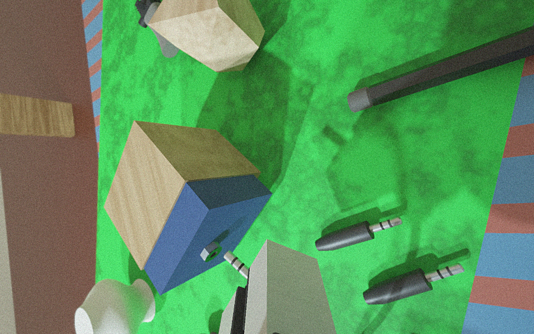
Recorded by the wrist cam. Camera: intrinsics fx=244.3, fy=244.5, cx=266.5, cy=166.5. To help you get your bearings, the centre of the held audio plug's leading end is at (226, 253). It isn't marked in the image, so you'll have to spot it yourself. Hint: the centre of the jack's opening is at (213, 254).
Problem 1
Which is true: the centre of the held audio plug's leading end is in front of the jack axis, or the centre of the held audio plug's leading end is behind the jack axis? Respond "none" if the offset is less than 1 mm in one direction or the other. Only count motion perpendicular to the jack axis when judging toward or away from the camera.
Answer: In front

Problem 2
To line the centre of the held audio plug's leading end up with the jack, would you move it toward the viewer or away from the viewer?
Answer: Away

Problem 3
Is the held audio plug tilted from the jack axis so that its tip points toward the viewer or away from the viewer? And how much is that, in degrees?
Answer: Hard to tell from this view: probably between 6° toward and 28° away. A closer look or another angle would help.

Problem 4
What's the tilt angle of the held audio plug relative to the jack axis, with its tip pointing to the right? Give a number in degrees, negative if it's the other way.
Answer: -8
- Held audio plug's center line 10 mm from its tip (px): (244, 270)
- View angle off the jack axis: 72°
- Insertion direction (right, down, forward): [-0.67, -0.62, 0.41]
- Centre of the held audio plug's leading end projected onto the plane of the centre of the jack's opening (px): (210, 232)
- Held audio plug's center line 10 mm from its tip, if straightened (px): (242, 273)
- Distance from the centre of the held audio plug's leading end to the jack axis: 25 mm
